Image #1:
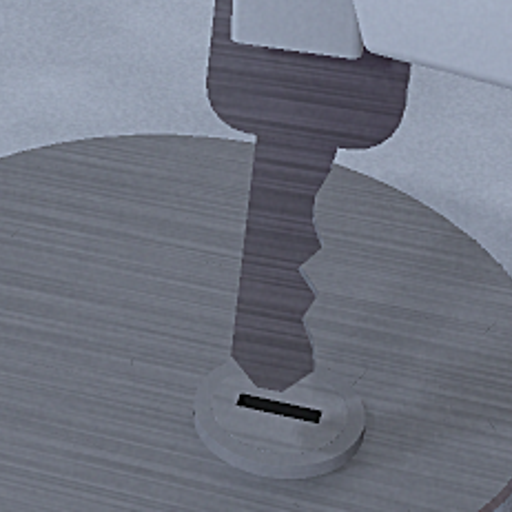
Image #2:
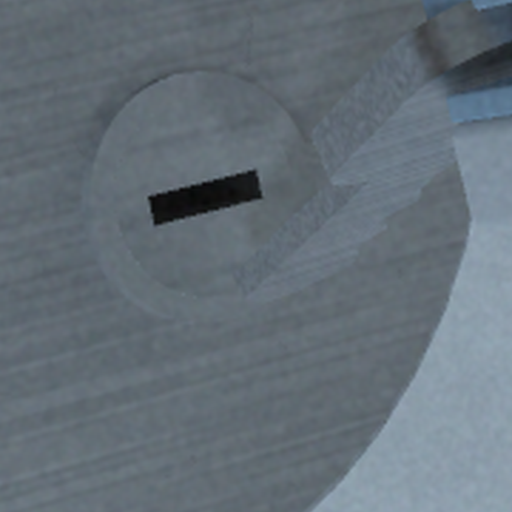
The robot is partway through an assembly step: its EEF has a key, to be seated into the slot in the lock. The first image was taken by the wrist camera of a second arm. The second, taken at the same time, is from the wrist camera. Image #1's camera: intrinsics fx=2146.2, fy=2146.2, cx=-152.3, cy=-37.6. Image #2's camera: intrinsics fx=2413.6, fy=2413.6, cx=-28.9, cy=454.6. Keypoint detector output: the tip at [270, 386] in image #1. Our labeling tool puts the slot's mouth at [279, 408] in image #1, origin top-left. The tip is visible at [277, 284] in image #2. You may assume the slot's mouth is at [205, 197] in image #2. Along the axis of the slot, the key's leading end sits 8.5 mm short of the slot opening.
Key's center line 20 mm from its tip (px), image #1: [292, 207]
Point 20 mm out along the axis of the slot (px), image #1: [290, 263]
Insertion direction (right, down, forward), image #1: [0.04, 0.88, 0.48]
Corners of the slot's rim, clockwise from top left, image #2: [147, 196], [256, 169], [262, 198], [154, 226]
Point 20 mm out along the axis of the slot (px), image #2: [335, 182]
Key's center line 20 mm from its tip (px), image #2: [389, 180]
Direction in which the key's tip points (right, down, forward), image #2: [-0.24, 0.27, 0.93]
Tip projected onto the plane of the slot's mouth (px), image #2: [225, 286]
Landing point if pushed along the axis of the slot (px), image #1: [266, 447]

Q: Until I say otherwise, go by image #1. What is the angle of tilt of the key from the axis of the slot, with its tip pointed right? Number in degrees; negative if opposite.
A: -2

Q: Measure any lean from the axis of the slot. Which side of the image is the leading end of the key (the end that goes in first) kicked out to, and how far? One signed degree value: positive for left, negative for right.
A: 2°

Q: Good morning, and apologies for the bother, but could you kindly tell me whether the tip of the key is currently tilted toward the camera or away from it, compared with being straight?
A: Toward

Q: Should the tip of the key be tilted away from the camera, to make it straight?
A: Yes

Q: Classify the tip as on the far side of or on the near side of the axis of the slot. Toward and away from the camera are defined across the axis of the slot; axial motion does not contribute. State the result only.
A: Near side

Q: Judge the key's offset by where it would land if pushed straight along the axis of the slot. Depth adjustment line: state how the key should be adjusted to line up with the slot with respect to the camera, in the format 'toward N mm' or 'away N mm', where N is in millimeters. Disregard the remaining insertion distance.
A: away 6.7 mm

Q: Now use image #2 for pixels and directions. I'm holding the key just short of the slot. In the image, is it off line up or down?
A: down

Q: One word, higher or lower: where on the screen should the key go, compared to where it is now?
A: higher

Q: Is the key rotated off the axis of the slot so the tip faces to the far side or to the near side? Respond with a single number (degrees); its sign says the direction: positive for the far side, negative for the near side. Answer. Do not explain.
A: 4

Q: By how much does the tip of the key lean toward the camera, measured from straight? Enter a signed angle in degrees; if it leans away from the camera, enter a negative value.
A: -4°
